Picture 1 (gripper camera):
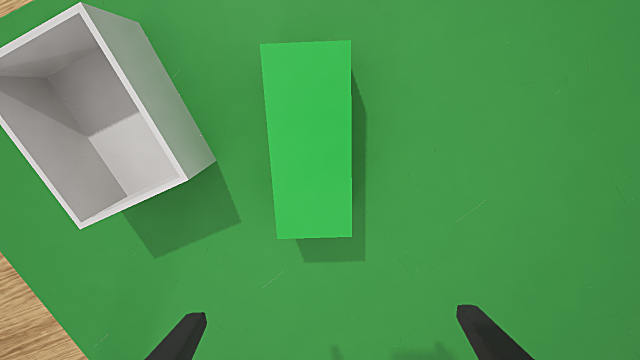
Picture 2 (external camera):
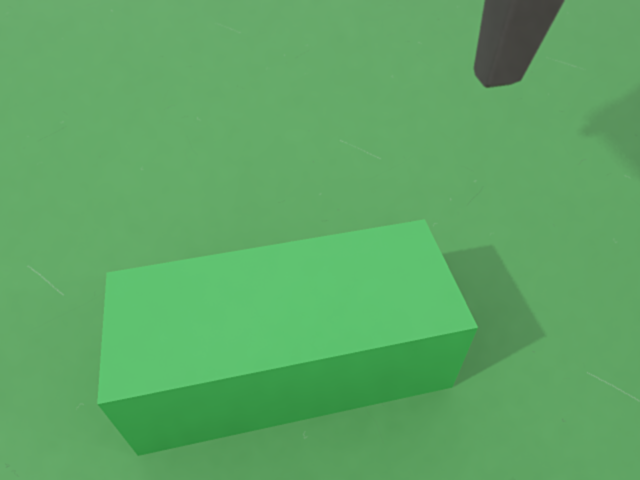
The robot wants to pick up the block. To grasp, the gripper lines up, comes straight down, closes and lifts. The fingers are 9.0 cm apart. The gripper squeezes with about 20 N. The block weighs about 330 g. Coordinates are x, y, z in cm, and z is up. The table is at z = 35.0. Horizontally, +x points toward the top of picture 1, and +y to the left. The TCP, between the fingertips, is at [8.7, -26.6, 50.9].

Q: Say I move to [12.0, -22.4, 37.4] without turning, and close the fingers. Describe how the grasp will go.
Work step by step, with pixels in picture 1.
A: Open fingertips: [212, 151] and [330, 146]
Their height above the table: 2.4 cm
Way in: a finger hits the block at [332, 157].
Answer: A finger hits the block on the way in.

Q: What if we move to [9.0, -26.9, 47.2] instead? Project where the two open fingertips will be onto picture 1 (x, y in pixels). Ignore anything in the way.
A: [241, 256] and [430, 250]

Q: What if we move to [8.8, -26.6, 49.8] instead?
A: [215, 296] and [445, 289]

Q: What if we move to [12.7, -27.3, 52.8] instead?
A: [187, 246] and [538, 234]

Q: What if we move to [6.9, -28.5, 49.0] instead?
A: [270, 319] and [475, 313]

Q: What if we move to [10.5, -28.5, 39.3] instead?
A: [289, 177] and [416, 173]

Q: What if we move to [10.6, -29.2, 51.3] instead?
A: [275, 281] and [553, 273]

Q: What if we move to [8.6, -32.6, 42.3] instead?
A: [350, 219] and [492, 214]
